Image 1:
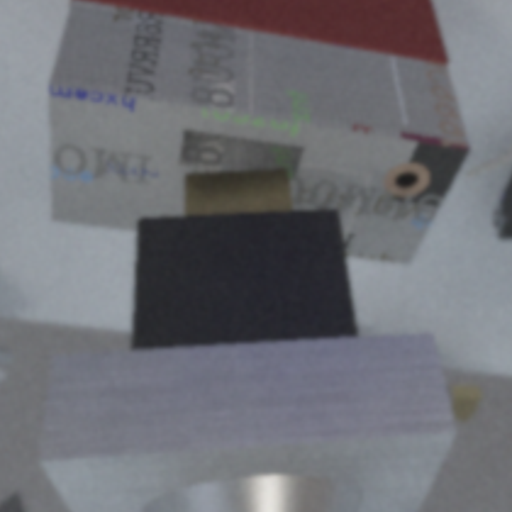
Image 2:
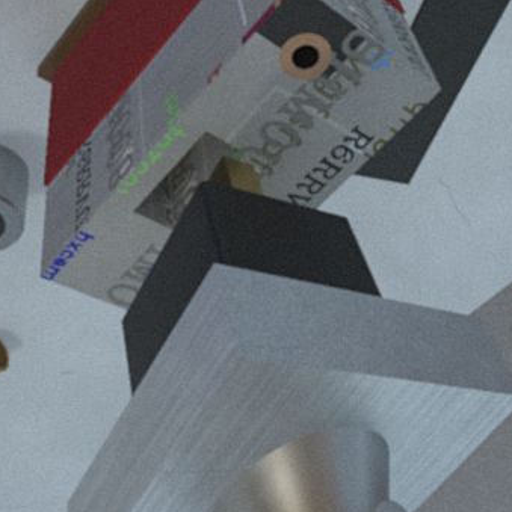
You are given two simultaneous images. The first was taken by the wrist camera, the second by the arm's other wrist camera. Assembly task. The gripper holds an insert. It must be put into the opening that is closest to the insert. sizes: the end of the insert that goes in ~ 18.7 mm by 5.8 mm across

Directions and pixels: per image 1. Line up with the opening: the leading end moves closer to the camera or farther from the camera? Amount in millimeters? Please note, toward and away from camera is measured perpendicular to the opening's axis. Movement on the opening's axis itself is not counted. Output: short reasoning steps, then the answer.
Image 1: leading end at x=236, y=180, opening at x=241, y=156
Image 2: leading end at x=214, y=198, opening at x=188, y=182
Let g be the gap along the axis, d the offset away from image 1's camera, and s the offset to the right in image 1
s ≈ -0.7 mm
In image 1 it looks 4.5 mm out along the axis: 0.67 g + 0.74 d = 4.5
In image 2 it looks 4.1 mm across the axis (right is positive): 0.85 d + 0.52 s = 4.1
Solving: g = 0.9 mm, d = 5.3 mm
Answer: Closer, 5.3 mm
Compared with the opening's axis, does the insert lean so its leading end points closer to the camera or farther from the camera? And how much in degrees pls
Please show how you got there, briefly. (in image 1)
Leading end at x=236, y=180
50 mm back along its center line: x=250, y=440
If it were straight, that would be at x=233, y=430
The difference has a component of 11.2 px farther from the camera
At about 3.31 px/mm, that's 11.2 / 3.31 = 3.4 mm
Its back end leans asin(3.4 / 50) = 4° that way, so its leading end points closer to the camera
Answer: Closer, 4°
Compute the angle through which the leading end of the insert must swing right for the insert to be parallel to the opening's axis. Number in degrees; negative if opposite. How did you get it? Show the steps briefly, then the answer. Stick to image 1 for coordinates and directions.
Leading end at x=236, y=180
50 mm back along its center line: x=250, y=440
If it were straight, that would be at x=233, y=430
The difference has a component of 18.0 px right
At about 7.08 px/mm, that's 18.0 / 7.08 = 2.5 mm
Its back end leans asin(2.5 / 50) = 3° that way, so its leading end points left
Answer: +3
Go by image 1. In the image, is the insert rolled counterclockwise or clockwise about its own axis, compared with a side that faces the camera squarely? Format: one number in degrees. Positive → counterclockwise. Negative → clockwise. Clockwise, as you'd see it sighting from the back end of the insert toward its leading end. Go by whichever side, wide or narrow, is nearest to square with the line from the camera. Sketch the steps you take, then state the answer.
Across its leading end, its midline runs from x=187, y=183 to x=285, y=178
Square to the camera, that would run from x=187, y=183 to x=285, y=178
So it's rolled about 0°
Answer: 0
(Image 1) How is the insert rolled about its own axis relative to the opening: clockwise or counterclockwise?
Counterclockwise
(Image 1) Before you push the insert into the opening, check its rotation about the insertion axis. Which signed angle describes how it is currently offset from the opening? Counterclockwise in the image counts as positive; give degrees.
+12°
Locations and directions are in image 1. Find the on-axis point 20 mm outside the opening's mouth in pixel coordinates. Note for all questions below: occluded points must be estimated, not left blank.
x=240, y=240
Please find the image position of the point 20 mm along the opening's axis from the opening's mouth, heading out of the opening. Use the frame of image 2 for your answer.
x=197, y=265
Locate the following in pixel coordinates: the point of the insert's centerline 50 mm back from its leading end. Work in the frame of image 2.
x=280, y=436
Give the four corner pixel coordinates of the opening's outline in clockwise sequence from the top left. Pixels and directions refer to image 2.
x=206, y=130, x=246, y=153, x=172, y=230, x=132, y=211
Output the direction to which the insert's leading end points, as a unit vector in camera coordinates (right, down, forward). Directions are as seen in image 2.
[-0.29, -0.66, 0.70]
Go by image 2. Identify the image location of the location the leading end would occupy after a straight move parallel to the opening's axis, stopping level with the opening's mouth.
x=213, y=194
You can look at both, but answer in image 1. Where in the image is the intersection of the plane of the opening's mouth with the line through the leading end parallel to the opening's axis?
x=236, y=177
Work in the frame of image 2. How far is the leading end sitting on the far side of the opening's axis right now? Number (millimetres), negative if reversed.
+3.5
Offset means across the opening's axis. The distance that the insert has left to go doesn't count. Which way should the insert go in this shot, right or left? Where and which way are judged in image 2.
It should go left.
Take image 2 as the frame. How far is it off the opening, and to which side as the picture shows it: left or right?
4.1 mm to the right
